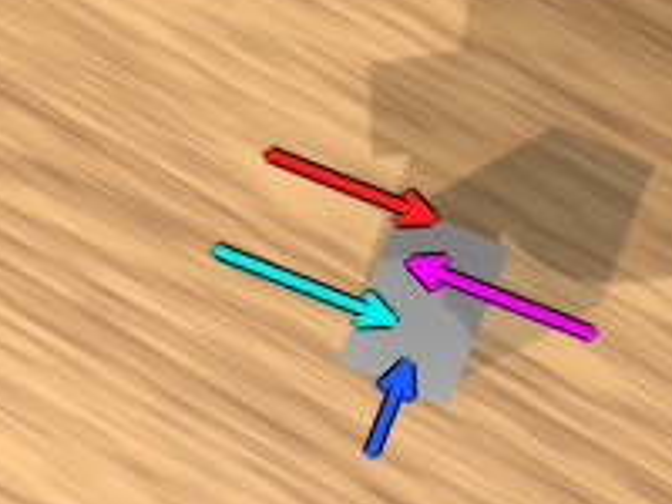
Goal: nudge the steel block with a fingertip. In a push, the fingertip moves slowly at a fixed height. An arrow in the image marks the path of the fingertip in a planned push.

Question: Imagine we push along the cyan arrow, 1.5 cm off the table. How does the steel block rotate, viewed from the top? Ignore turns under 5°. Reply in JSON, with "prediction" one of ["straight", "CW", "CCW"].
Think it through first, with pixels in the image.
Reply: The push goes from [218, 250] to [389, 319].
In the image, it goes mostly right.
The center of mass is at [422, 302].
The push's line passes below the center of mass.
Pushing right, below the center of mass, turns it counterclockwise.
Answer: {"prediction": "CCW"}
